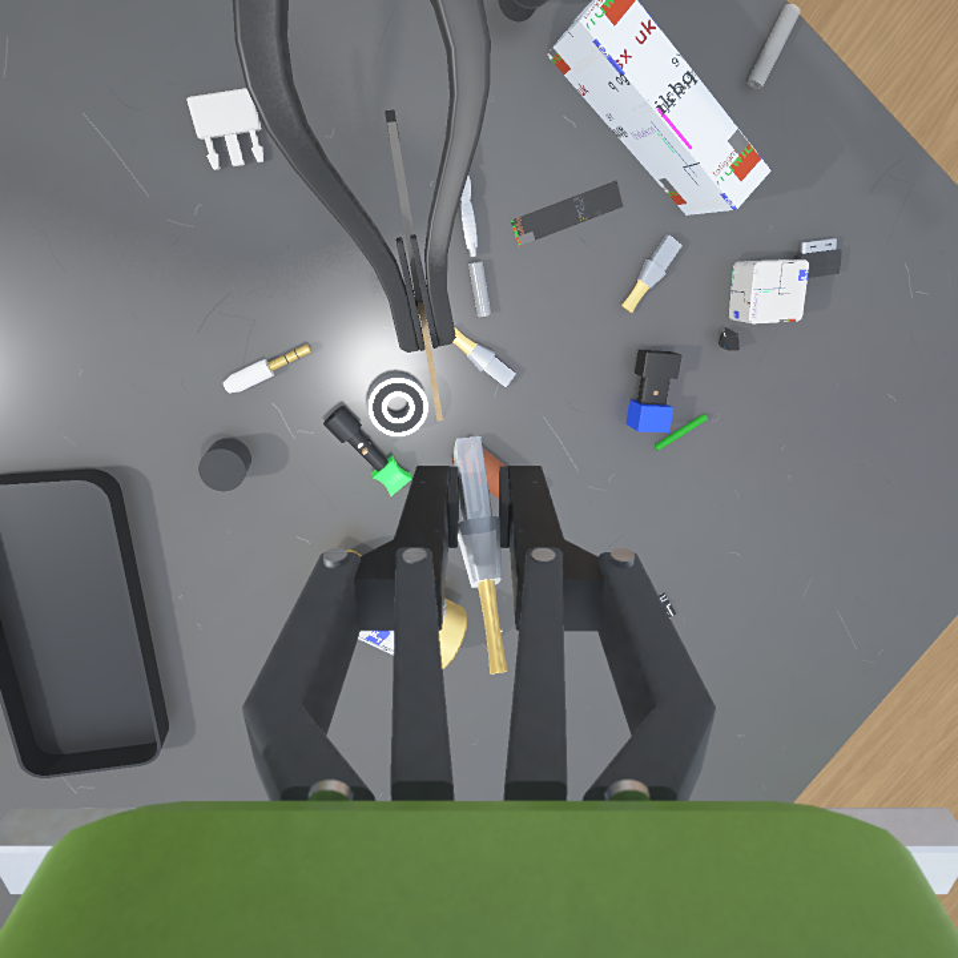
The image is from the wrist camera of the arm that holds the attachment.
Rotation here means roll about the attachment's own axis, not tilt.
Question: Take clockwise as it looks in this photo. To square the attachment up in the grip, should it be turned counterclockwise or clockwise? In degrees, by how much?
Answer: counterclockwise, 5°
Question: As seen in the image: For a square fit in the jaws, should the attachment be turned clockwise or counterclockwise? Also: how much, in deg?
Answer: counterclockwise, 5°
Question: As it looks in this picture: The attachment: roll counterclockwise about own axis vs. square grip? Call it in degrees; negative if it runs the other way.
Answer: -5
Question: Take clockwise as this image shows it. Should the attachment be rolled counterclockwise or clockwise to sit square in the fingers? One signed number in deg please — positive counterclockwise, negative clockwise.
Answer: 5
